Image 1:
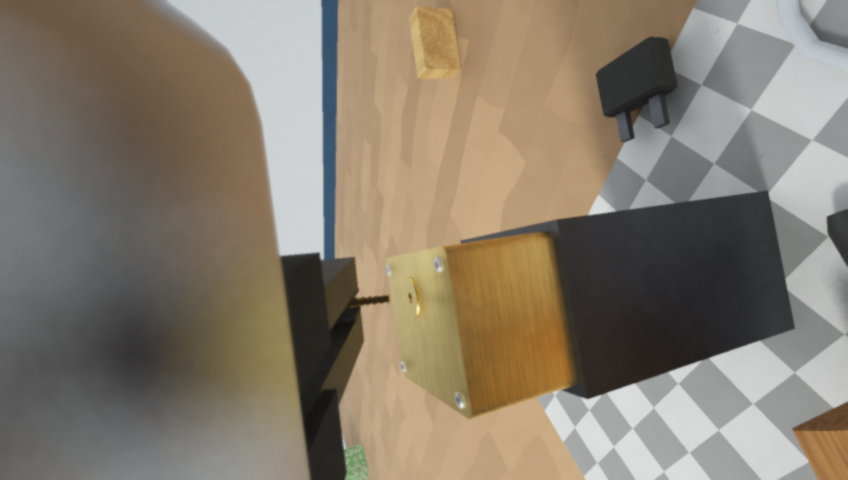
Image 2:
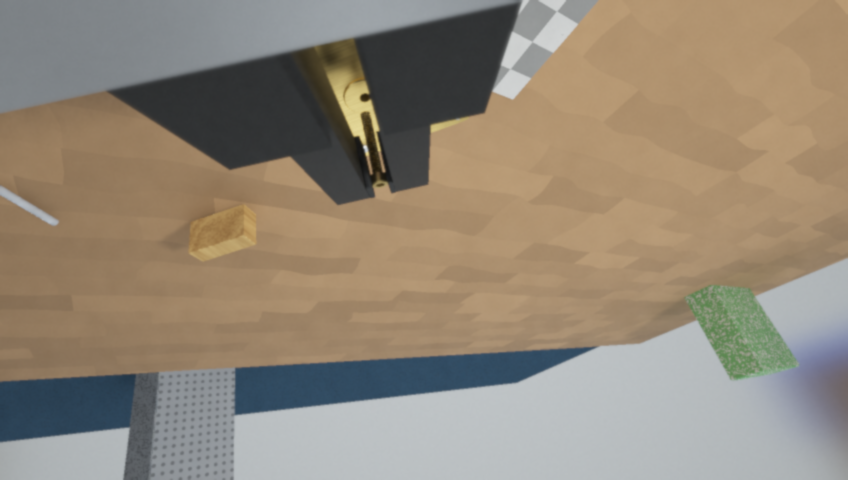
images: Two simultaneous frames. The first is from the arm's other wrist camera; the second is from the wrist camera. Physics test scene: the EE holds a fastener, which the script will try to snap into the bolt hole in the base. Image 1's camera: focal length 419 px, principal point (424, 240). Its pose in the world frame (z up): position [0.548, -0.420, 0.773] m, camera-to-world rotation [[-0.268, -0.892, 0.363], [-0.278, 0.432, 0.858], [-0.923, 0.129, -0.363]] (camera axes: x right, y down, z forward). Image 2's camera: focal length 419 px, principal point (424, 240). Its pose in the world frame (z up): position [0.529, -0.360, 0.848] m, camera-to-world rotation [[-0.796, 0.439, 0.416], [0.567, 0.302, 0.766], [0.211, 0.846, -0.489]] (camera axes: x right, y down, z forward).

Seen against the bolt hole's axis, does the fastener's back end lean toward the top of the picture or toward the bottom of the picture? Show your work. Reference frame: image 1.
Tip at (390, 298)
10 mm back along its center line: (363, 301)
If it were straight, that would be at (364, 303)
The difference has a component of 2.3 px toward the top of the picture
At about 2.67 px/mm, that's 2.3 / 2.67 = 0.9 mm
Its back end leans asin(0.9 / 10) = 5° that way, so its tip points toward the bottom of the picture
Answer: Up
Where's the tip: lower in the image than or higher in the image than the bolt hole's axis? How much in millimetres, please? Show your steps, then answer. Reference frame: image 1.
Tip at (390, 298), bolt hole at (410, 297)
Gap along the axis ≈ 8.2 mm
Pushed straight in, it lands at (410, 294)
Its miss has a component of 2.8 px toward the top of the picture
Scale that way ≈ 2.59 px/mm
Offset = 2.8 / 2.59 = 1.1 mm
Answer: Higher, 1.1 mm
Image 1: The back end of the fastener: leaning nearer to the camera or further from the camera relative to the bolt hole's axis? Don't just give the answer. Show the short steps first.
Tip at (390, 298)
10 mm back along its center line: (363, 301)
If it were straight, that would be at (364, 303)
The difference has a component of 1.5 px further from the camera
At about 0.56 px/mm, that's 1.5 / 0.56 = 2.7 mm
Its back end leans asin(2.7 / 10) = 16° that way, so its tip points nearer to the camera
Answer: Further
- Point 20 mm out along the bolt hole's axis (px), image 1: (360, 307)
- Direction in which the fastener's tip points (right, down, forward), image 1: [0.99, -0.09, 0.09]
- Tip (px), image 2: (365, 113)
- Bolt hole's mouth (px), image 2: (365, 97)
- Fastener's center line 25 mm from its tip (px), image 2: (378, 176)
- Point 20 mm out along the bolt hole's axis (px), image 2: (373, 136)
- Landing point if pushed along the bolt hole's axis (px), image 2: (362, 98)
